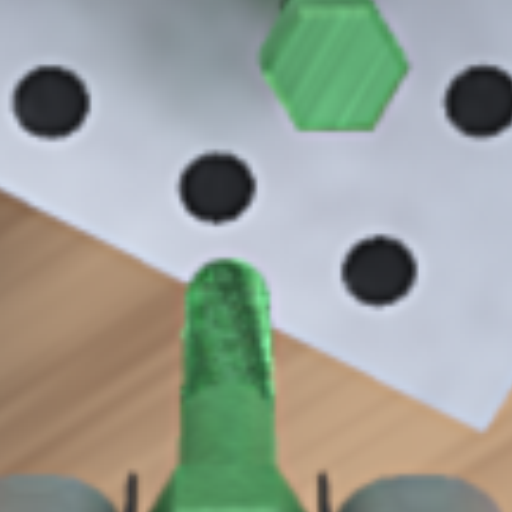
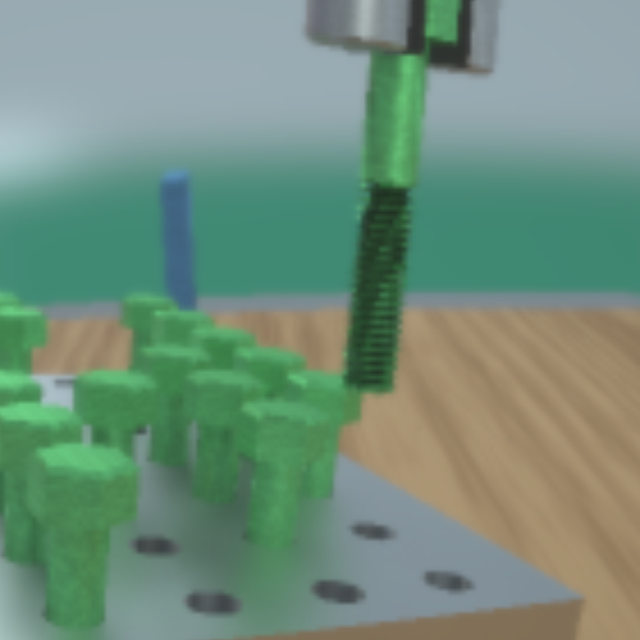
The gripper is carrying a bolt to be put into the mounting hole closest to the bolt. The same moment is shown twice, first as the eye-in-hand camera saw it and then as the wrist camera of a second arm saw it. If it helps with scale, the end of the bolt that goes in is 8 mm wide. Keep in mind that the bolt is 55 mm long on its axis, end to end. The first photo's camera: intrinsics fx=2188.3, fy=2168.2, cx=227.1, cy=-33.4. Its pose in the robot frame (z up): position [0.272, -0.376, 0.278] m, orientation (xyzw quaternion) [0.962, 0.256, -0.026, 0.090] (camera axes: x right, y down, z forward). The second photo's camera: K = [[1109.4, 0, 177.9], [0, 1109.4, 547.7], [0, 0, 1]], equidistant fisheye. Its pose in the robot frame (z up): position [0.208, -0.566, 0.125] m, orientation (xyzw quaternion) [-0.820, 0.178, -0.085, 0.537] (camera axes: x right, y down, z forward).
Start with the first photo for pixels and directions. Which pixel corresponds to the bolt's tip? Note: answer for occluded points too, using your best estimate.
[227, 295]
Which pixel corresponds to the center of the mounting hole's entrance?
[217, 188]
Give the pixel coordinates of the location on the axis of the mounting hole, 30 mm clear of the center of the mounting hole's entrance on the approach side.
[227, 293]
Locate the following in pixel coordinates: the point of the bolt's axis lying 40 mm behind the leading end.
[227, 493]
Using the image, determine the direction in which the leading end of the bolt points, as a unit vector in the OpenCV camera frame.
[0.00, -0.23, 0.97]
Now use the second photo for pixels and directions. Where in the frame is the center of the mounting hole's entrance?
[337, 591]
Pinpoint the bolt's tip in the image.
[367, 387]
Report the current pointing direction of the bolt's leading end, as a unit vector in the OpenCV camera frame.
[-0.06, 0.92, 0.38]
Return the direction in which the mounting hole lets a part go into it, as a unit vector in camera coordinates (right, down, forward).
[-0.09, 0.93, 0.35]
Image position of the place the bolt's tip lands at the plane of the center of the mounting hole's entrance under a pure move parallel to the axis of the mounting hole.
[338, 591]
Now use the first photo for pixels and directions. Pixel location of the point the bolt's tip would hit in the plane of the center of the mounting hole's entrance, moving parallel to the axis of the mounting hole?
[217, 188]
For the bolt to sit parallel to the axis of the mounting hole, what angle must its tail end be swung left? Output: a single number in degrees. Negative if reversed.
-2
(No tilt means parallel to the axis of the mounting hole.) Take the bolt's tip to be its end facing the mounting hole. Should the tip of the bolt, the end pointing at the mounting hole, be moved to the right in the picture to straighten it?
No
